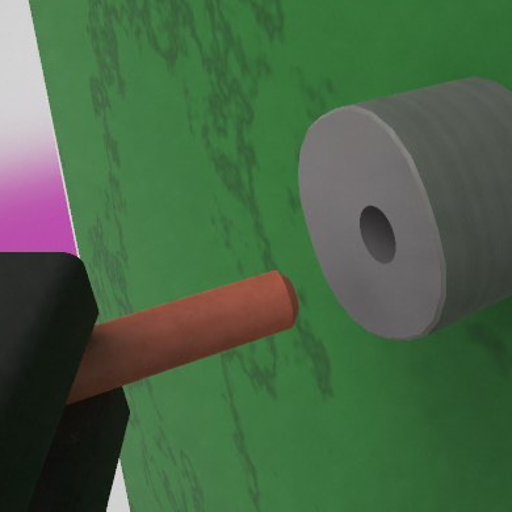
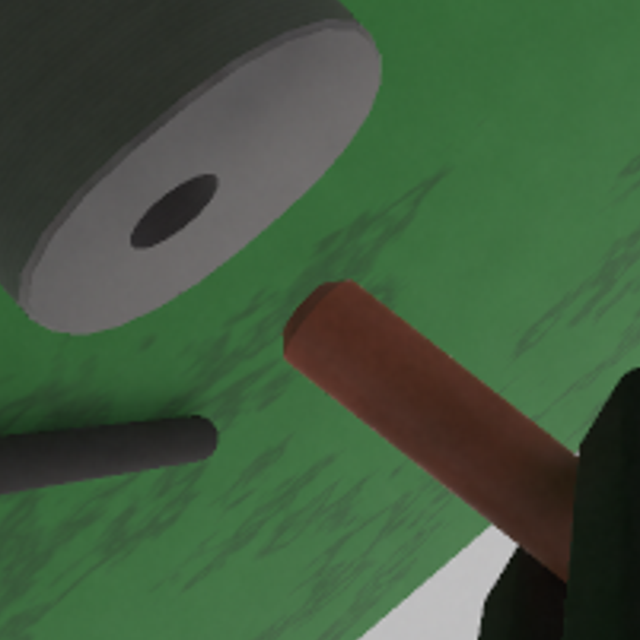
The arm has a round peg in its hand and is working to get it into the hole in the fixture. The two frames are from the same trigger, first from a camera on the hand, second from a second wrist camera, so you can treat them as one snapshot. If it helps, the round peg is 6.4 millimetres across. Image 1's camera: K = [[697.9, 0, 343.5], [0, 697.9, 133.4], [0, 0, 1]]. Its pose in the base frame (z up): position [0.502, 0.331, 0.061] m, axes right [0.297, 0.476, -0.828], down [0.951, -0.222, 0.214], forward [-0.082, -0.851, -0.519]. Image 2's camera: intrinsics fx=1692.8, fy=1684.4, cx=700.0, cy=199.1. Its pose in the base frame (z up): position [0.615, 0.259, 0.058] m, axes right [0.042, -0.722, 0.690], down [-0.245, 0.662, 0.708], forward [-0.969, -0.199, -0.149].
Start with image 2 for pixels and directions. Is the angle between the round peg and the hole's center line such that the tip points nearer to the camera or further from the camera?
Nearer
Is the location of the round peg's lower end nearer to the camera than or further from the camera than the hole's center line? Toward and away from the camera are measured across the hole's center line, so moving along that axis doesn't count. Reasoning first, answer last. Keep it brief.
Image 2: tip at (305, 309), hole at (174, 211)
Image 1: tip at (291, 296), hole at (377, 234)
Let g be the gap along the axis, d the offset away from image 2's camera, and s the offset to the right in image 2
s ≈ 1.9 mm
In image 2 it looks 9.6 mm out along the axis: 0.94 g + 0.34 d = 9.6
In image 1 it looks 3.1 mm across the axis (down is positive): -0.99 d - 0.1 s = 3.1
Solving: g = 11.4 mm, d = -3.3 mm
Final answer: Nearer
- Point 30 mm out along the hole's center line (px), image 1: (115, 329)
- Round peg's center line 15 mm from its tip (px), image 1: (151, 341)
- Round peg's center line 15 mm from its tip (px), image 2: (496, 459)
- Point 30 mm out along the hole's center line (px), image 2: (488, 555)
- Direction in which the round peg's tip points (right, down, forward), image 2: [-0.79, -0.61, 0.08]
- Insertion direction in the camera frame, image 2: [-0.69, -0.71, 0.15]
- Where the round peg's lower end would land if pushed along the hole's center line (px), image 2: (185, 178)
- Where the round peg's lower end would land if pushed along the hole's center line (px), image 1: (376, 263)
